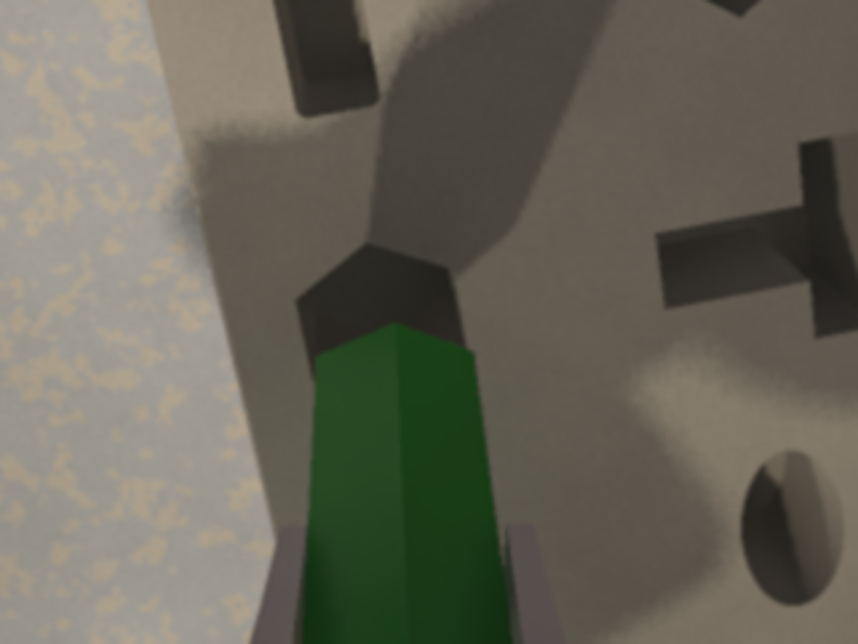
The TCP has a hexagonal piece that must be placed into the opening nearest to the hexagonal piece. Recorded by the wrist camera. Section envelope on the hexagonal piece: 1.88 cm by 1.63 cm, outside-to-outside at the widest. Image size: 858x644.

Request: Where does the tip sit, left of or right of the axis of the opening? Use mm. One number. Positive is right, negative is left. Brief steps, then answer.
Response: Tip at [395, 375], opening at [382, 326]
Gap along the axis ≈ 8.2 mm
Pushed straight in, it lands at [391, 331]
Its miss has a component of 8.6 px right
Scale that way ≈ 8.67 px/mm
Offset = 8.6 / 8.67 = 1.0 mm
Final answer: 1.0

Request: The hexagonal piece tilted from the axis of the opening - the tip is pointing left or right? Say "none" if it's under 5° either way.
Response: none

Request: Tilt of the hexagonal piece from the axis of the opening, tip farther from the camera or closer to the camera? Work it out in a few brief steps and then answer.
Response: If it were straight, the hexagonal piece would be seen about 34° from end-on
It's seen about 54° from end-on
Its rear end leans 54 - 34 = 20° farther from the camera, so its tip points closer to the camera
Final answer: closer

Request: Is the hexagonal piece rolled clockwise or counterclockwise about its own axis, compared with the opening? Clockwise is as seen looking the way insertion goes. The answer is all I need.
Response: clockwise

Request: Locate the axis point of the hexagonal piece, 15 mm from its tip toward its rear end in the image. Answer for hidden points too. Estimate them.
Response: [401, 519]

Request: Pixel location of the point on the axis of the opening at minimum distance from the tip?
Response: [385, 368]

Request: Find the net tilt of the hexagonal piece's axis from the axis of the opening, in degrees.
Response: 20
